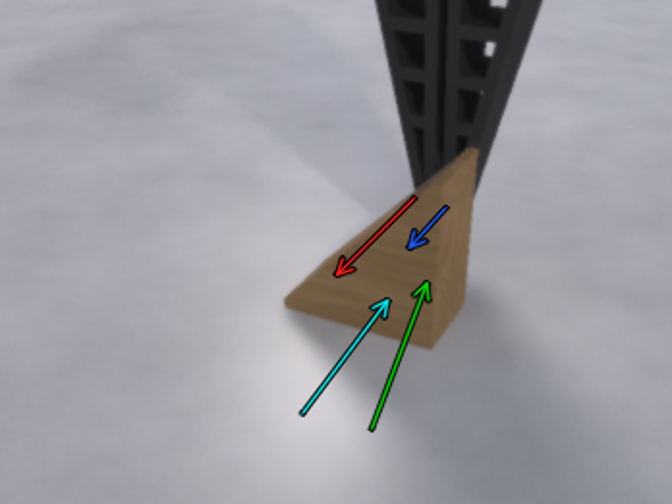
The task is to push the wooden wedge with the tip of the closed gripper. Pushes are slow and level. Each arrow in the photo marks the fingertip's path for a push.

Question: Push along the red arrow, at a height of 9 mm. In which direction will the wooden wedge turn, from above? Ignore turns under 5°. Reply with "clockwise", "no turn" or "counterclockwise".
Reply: counterclockwise
